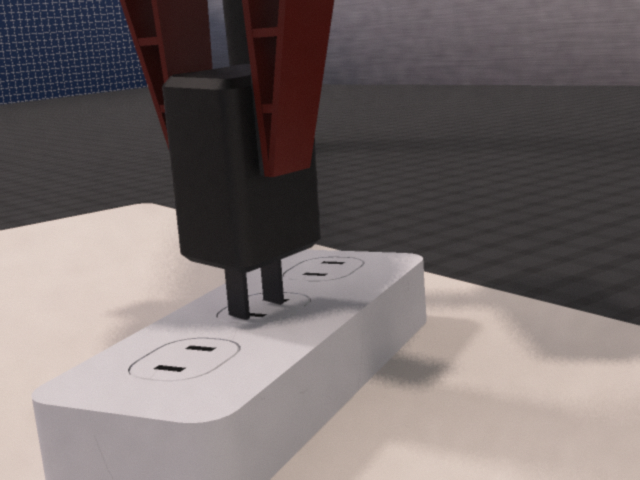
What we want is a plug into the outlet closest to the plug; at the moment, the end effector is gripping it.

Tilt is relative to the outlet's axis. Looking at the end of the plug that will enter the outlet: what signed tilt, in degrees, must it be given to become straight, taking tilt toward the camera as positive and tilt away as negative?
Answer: 3°
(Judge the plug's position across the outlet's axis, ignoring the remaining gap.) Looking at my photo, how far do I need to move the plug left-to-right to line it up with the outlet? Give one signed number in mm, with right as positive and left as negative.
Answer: +2.0 mm
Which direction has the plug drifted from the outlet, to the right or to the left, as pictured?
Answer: It has drifted to the left.
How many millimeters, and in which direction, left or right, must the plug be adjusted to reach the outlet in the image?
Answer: 2.0 mm, right
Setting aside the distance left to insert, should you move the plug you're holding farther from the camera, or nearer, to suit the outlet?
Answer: Farther
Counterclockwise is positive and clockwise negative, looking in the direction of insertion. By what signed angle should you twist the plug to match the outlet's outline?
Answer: +16°
